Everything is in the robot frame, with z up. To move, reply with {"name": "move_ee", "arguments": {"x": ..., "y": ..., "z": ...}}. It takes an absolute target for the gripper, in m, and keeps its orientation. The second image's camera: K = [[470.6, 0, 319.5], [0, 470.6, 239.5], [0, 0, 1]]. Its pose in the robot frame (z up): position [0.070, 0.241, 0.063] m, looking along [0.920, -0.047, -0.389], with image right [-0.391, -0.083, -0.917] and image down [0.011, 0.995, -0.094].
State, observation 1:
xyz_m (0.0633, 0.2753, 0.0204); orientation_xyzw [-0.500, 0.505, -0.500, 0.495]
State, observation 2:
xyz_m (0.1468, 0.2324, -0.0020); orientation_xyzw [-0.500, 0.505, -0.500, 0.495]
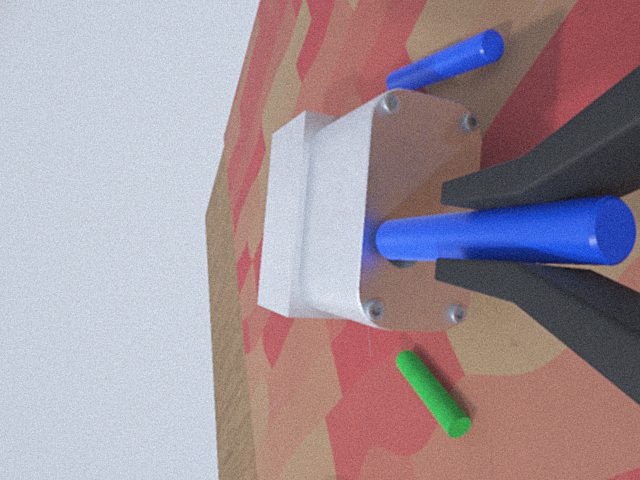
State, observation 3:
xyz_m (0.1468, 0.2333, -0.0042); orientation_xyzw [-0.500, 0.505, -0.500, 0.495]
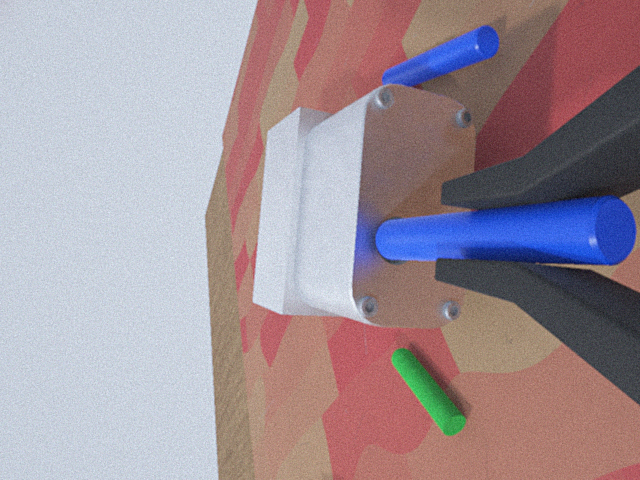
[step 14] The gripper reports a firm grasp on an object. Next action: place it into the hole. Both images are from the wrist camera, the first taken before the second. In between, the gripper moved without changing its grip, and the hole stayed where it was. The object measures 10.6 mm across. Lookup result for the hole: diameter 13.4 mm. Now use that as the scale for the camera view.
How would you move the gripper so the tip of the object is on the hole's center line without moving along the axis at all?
{"name": "move_ee", "arguments": {"x": 0.1468, "y": 0.2333, "z": -0.0074}}

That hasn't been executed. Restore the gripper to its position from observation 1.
{"name": "move_ee", "arguments": {"x": 0.0633, "y": 0.2753, "z": 0.0204}}
